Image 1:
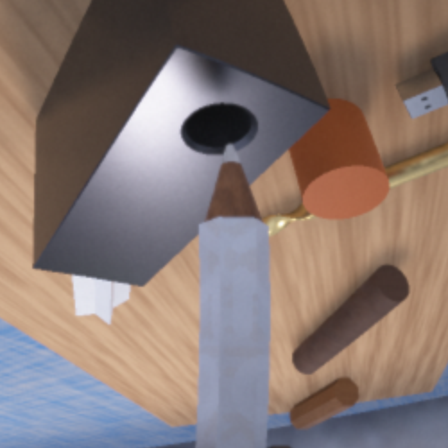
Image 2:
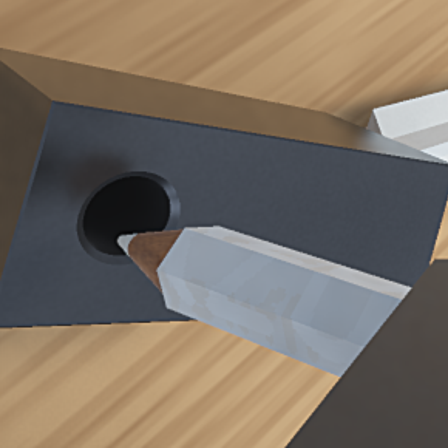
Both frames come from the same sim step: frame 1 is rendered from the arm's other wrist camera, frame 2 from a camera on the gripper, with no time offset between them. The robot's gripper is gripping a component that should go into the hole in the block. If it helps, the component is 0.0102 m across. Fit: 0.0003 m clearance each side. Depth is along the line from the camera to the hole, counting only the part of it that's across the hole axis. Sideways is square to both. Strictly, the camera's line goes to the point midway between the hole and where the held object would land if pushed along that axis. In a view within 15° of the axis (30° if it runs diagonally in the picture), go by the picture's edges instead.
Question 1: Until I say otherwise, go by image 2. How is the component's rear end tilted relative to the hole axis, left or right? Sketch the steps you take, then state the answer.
Leading end at (121, 239)
30 mm back along its center line: (316, 309)
If it were straight, that would be at (228, 349)
The difference has a component of 104.0 px right
At about 10.3 px/mm, that's 104.0 / 10.3 = 10.1 mm
Its rear end leans asin(10.1 / 30) = 20° that way, so its leading end points left
So: Right
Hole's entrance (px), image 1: (219, 130)
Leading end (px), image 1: (229, 145)
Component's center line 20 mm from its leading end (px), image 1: (235, 278)
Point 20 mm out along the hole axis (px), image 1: (240, 236)
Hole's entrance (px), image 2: (130, 218)
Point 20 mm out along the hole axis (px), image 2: (191, 275)
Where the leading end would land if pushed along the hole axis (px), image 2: (106, 224)
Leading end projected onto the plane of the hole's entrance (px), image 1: (223, 117)

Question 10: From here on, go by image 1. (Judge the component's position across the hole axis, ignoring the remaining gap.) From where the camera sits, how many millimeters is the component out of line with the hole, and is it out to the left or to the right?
1.0 mm, to the right
